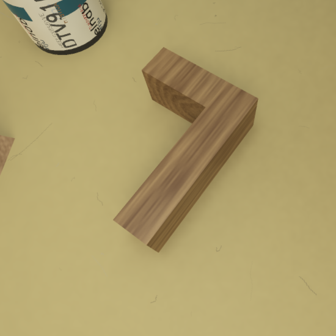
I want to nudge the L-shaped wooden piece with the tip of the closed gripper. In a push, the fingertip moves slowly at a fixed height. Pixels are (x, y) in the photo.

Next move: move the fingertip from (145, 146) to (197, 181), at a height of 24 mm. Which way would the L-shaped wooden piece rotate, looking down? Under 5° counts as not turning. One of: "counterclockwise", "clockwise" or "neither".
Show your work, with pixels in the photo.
In the photo, it goes mostly right.
The center of mass is at (190, 140). Projected to the push's height, it's at (189, 133).
The push's line passes below the center of mass.
Pushing right, below the center of mass, turns it counterclockwise.
Answer: counterclockwise
